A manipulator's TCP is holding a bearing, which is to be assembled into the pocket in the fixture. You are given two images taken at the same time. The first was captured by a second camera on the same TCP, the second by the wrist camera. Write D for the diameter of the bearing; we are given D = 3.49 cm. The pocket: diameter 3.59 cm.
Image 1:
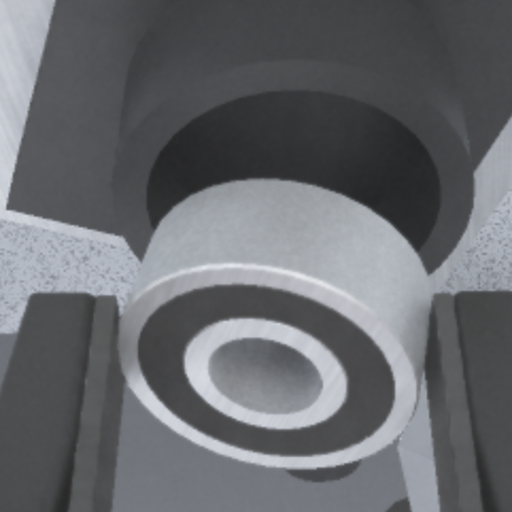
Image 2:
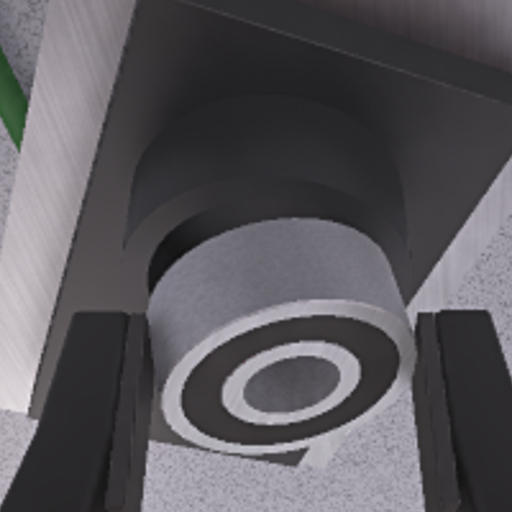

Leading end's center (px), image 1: (287, 291)
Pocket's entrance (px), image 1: (294, 206)
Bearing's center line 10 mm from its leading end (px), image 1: (271, 352)
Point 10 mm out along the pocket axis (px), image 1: (295, 267)
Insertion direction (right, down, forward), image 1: [-0.02, -0.77, 0.64]
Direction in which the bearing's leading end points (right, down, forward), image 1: [0.18, -0.72, 0.67]
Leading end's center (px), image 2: (271, 305)
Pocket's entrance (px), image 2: (266, 287)
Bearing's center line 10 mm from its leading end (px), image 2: (286, 363)
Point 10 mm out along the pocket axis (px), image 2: (266, 338)
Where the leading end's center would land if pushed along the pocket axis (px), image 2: (272, 261)
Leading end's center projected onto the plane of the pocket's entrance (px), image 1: (286, 239)
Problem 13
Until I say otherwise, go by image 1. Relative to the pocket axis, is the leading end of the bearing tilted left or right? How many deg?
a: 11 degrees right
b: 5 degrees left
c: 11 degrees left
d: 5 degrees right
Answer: a
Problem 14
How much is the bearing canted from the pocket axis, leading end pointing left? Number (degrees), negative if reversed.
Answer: -11
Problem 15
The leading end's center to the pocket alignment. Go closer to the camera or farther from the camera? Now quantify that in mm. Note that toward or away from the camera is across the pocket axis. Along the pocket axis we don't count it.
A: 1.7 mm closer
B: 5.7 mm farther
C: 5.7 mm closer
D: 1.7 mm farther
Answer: C
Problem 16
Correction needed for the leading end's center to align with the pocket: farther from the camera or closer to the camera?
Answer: Closer
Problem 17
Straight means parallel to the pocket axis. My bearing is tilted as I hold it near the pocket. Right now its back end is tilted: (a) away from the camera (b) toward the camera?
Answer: b
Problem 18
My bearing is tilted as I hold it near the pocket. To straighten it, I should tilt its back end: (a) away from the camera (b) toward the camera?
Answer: a
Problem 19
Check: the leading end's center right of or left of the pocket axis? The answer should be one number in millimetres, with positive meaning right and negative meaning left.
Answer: -0.9
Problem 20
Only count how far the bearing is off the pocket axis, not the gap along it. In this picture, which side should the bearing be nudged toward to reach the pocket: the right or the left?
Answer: It should be nudged toward the right.
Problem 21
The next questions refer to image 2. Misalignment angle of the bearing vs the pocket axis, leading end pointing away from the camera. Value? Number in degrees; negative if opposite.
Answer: -3
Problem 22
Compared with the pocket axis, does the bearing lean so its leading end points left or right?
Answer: Left
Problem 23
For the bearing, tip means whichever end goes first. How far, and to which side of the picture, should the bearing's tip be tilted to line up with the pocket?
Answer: 11° to the right
